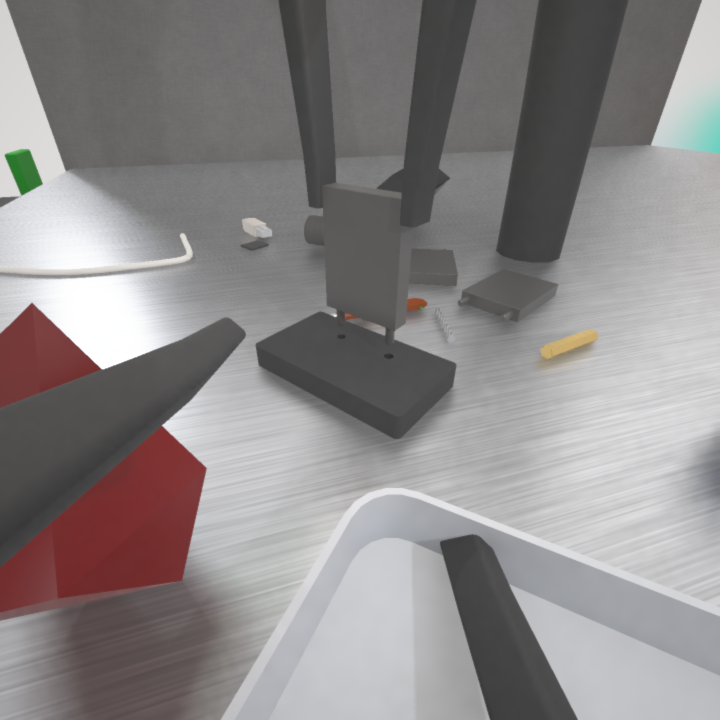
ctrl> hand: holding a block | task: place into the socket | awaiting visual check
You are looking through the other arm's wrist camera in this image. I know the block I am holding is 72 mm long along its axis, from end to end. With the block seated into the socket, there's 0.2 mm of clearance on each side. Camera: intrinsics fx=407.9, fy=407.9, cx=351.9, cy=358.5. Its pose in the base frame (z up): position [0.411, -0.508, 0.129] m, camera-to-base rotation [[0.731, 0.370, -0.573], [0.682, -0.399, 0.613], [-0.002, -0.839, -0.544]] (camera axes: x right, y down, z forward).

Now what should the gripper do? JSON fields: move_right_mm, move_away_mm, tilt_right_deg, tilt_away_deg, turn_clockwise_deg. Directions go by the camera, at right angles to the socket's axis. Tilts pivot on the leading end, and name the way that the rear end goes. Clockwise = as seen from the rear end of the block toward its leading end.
{"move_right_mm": 0.0, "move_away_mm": 0.0, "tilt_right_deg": 0, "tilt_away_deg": 0, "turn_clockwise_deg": 0}
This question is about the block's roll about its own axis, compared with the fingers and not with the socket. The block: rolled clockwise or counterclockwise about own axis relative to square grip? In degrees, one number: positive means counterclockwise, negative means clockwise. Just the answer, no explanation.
0
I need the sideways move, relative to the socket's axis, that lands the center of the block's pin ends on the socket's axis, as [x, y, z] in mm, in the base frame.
[0.0, 0.0, 0.0]
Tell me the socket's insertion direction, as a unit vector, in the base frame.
[0.00, 0.00, -1.00]
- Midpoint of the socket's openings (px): (364, 346)
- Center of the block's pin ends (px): (364, 333)
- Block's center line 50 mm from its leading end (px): (365, 240)
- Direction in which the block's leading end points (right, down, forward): [0.00, 0.84, 0.54]
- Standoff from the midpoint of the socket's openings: 8 mm
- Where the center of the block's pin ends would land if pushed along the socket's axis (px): (364, 346)
